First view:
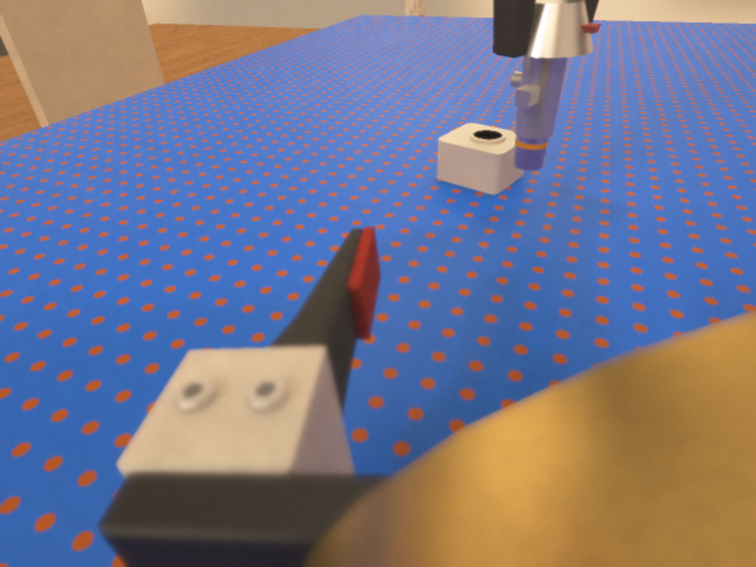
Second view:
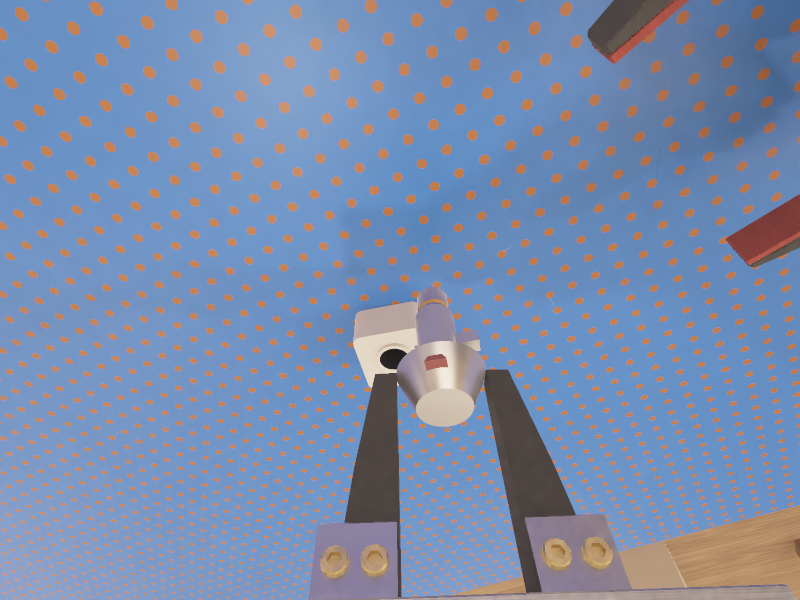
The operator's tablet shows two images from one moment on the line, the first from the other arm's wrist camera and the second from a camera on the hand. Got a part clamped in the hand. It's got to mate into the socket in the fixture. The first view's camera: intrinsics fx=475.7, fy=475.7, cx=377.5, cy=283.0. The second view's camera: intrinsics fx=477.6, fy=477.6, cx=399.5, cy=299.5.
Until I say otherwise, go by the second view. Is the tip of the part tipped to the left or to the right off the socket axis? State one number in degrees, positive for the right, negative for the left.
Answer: 0
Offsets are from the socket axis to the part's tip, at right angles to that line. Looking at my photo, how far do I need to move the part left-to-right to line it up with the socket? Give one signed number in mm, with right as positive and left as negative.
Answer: -15 mm
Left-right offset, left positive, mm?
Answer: -15 mm
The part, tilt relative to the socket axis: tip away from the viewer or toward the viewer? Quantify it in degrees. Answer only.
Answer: 0°
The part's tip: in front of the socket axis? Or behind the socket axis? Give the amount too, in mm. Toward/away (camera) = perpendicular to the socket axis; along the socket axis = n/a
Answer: in front, 29 mm
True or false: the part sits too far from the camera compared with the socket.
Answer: False
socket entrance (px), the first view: [487, 134]
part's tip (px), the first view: [527, 164]
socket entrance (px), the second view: [394, 359]
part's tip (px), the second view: [431, 298]
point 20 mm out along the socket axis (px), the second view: [395, 398]
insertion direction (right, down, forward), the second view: [-0.02, -0.61, 0.80]
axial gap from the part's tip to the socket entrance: 0 mm
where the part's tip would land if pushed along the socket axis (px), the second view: [431, 298]
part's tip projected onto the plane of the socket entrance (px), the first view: [527, 165]
